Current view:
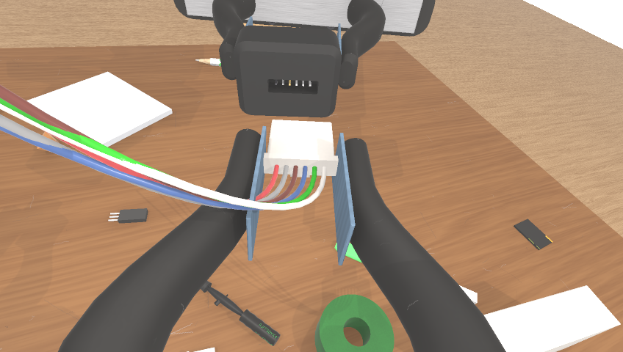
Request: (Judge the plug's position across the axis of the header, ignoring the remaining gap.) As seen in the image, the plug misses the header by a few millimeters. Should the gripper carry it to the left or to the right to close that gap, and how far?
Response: To the left, 3.0 mm
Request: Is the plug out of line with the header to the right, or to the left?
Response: right
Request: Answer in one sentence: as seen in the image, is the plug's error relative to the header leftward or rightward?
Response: Its error is rightward.
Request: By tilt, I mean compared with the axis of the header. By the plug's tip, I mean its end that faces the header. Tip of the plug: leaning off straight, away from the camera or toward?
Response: Away
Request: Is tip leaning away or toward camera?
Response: away
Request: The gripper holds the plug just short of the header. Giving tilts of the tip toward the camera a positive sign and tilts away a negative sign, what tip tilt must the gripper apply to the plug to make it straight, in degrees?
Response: +2°
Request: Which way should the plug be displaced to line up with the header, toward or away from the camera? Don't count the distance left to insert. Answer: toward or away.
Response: away
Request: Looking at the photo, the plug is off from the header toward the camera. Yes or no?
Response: Yes
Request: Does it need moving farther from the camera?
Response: Yes.
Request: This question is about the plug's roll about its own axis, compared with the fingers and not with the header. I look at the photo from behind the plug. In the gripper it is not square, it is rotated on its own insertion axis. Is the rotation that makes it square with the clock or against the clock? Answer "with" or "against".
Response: with
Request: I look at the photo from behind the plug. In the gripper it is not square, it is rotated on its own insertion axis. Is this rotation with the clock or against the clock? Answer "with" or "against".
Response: against
